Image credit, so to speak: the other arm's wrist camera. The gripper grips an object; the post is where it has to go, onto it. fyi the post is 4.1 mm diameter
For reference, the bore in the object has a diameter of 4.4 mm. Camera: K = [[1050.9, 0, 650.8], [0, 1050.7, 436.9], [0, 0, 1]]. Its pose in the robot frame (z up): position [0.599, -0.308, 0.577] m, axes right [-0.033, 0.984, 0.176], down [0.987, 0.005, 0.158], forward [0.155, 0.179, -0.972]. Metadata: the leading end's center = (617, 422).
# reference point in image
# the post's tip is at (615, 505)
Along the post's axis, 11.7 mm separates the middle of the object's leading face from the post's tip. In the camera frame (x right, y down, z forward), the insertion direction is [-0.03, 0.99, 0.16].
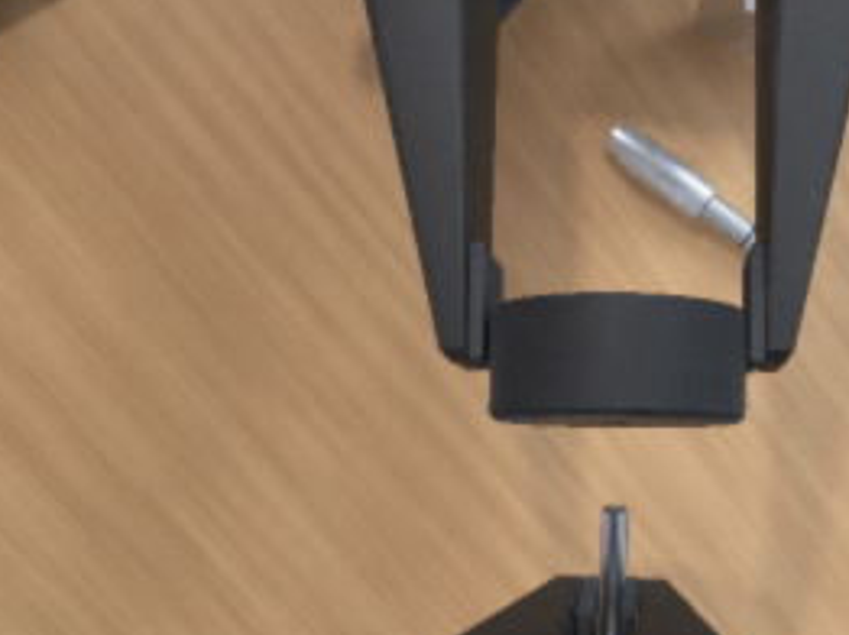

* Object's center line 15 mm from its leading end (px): (618, 316)
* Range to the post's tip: 15.0 cm
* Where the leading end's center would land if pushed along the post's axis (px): (615, 503)
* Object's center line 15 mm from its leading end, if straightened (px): (620, 315)
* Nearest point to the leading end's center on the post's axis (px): (617, 423)
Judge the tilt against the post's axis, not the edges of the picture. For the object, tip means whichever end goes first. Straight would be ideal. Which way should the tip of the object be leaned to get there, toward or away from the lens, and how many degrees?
Away from the lens, 11°
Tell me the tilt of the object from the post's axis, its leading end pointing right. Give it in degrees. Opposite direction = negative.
1
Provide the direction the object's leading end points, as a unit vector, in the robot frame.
[0.98, -0.01, 0.19]
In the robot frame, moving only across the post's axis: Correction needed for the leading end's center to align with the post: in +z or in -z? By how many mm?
+z, 1 mm
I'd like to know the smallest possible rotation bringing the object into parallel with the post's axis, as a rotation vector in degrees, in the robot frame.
[0, 11, 1]
